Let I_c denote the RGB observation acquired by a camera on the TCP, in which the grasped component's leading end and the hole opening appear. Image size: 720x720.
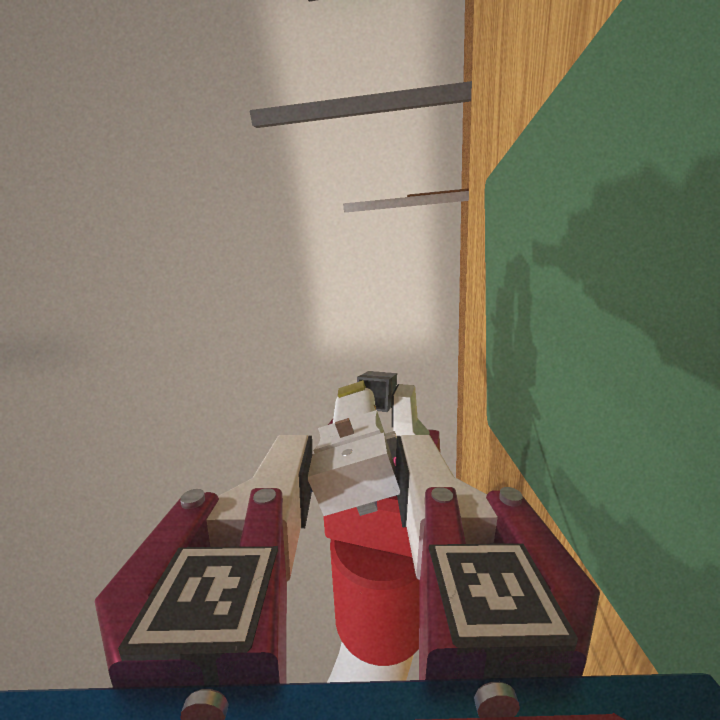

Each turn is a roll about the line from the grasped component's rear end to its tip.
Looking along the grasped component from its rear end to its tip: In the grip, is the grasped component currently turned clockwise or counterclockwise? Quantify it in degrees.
Counterclockwise, 19 degrees
